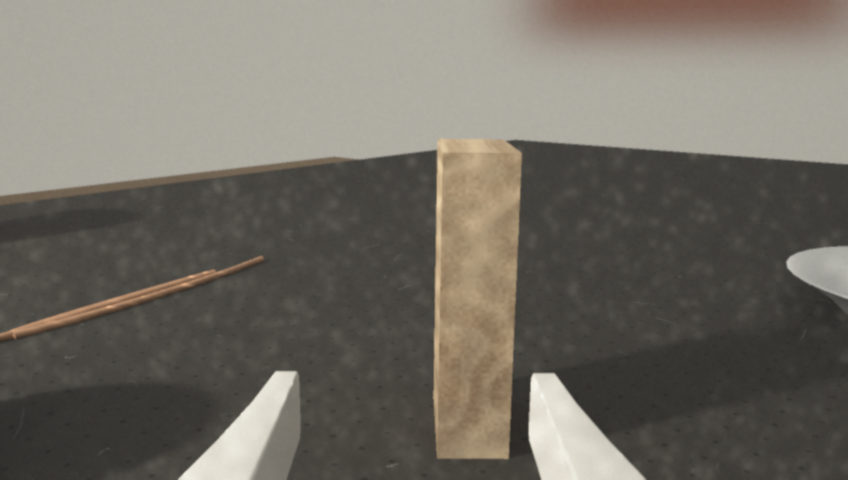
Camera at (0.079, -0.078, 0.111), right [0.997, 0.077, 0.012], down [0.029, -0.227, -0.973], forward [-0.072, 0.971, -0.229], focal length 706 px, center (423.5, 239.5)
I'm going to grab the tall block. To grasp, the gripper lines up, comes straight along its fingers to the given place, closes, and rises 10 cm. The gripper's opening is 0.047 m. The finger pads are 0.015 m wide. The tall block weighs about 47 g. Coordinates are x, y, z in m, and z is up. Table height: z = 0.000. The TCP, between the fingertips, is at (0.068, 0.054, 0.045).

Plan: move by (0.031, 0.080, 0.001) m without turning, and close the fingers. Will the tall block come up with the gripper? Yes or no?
No

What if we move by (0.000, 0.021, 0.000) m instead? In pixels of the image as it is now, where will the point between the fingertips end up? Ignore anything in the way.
(423, 363)

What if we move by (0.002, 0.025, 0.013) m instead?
(435, 303)
